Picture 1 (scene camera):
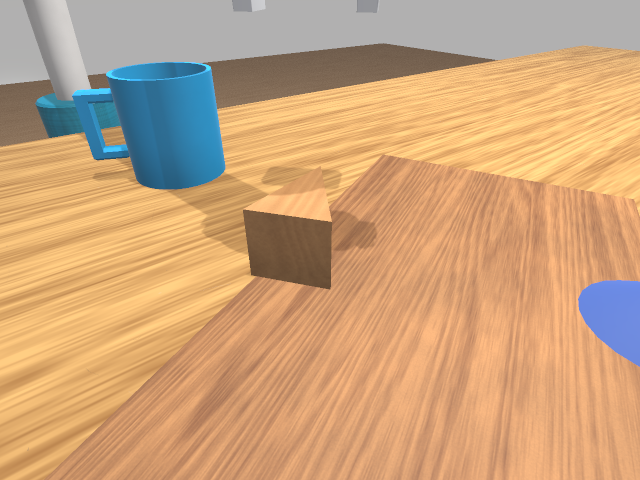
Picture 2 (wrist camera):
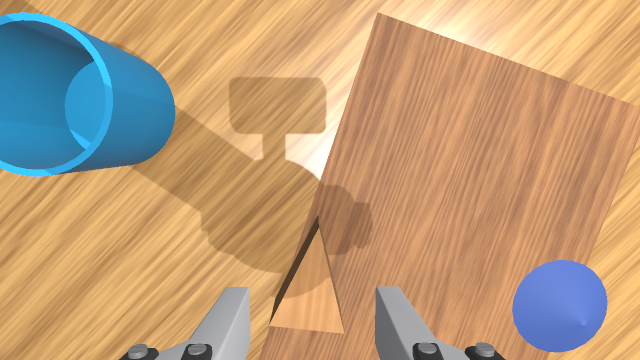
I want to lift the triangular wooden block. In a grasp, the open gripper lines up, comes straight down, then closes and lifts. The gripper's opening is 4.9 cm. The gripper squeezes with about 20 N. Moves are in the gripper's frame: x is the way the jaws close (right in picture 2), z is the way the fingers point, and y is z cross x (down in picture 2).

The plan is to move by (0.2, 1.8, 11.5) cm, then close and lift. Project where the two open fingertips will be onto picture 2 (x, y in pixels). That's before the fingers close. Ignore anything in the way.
(281, 265) and (351, 265)

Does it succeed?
Yes.

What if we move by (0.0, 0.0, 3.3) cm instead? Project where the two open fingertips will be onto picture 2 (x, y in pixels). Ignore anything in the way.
(261, 284) and (364, 284)

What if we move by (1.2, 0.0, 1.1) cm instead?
(283, 303) and (400, 303)
